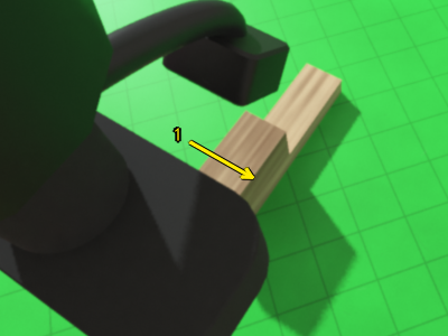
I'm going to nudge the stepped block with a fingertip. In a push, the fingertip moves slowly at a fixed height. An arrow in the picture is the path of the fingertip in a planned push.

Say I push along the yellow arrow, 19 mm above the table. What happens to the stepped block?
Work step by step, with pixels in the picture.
The push goes from (190, 142) to (252, 177).
In the picture, it goes mostly right.
The center of mass is at (261, 153).
The push's line passes below the center of mass.
Pushing right, below the center of mass, turns it counterclockwise.
Answer: It slides, and turns counterclockwise by about 25° (seen from above).
